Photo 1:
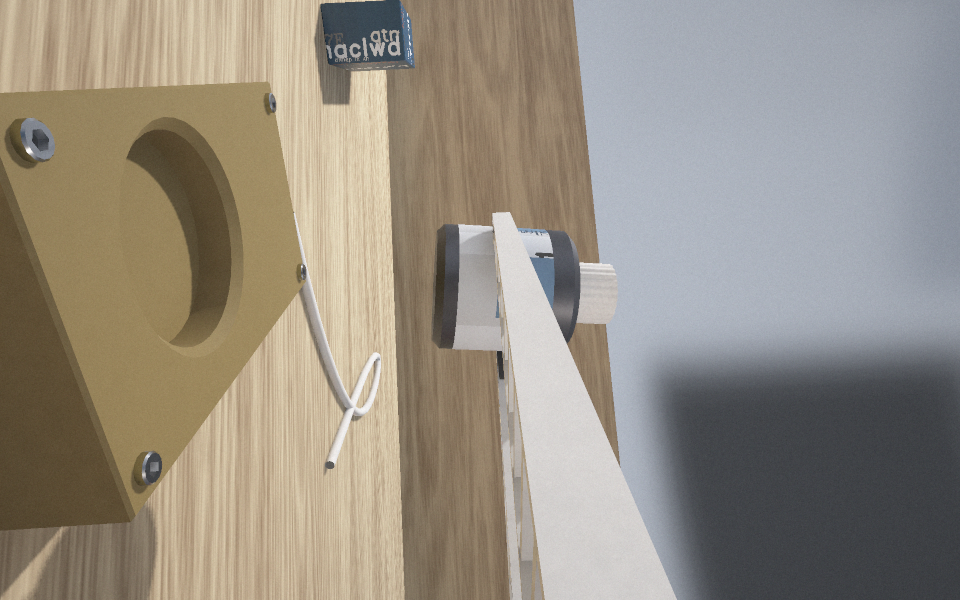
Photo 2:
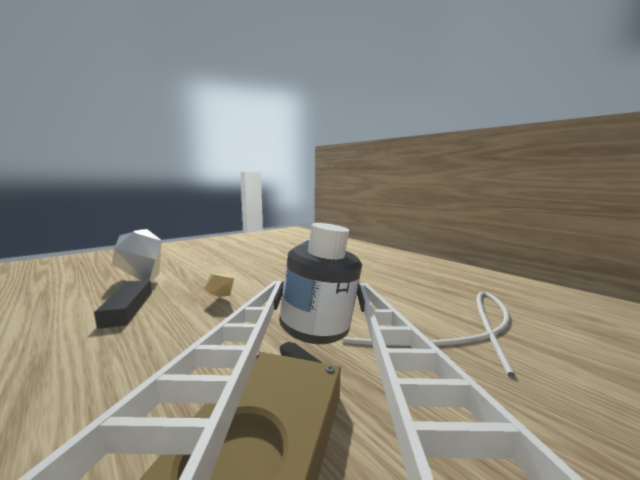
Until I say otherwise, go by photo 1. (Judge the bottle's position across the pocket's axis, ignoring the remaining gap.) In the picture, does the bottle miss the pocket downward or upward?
It misses downward in the picture.

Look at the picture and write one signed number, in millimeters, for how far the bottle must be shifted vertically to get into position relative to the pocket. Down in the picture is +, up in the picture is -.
-13 mm

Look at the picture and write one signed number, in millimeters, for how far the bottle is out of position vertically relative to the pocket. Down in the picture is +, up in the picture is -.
+13 mm

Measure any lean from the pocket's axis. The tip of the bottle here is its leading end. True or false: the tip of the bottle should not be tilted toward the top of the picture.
True

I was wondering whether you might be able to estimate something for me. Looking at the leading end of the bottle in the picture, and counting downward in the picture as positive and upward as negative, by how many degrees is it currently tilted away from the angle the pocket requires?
-6.4°

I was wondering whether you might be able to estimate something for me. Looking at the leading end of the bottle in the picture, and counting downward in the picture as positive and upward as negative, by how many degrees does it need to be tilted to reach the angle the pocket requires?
+6.4°

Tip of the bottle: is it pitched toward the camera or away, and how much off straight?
Toward, 4.8°

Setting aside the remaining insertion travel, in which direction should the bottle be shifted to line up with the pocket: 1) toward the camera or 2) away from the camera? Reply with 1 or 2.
1
